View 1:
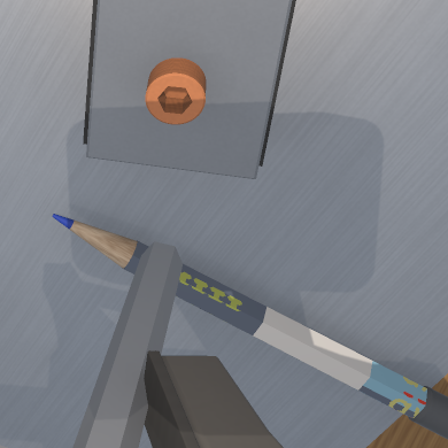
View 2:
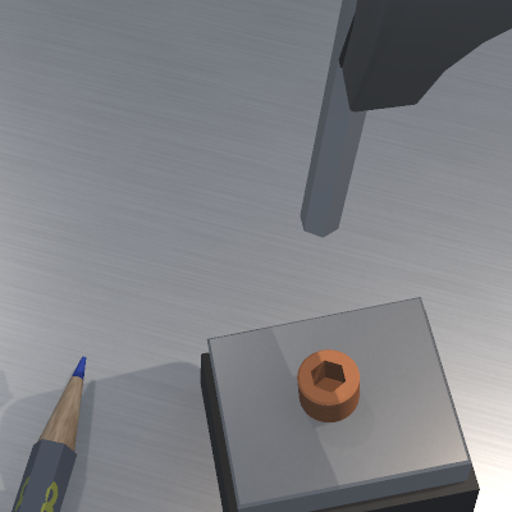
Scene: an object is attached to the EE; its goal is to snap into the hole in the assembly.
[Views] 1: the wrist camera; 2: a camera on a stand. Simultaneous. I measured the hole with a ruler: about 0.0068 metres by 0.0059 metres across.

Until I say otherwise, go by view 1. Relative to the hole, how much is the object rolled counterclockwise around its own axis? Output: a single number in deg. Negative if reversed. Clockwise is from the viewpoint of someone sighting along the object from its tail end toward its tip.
-1

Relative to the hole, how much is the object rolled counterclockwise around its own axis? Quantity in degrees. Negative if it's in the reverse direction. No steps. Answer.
-1

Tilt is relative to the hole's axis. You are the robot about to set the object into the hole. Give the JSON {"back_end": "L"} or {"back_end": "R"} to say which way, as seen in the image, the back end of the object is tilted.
{"back_end": "L"}

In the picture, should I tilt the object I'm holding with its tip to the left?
Yes

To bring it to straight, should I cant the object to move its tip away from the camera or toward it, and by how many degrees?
Tip toward the camera, 11°
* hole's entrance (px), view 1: (174,100)
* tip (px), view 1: (162,258)
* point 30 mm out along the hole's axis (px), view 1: (166,178)
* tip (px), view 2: (318,223)
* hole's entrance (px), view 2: (328,376)
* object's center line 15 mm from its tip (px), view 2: (334,150)
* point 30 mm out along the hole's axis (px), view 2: (324,294)
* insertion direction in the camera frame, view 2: [0.10, 0.50, 0.86]
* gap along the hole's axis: 51 mm
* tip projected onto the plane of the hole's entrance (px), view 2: (326,380)
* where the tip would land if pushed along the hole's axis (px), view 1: (178,103)
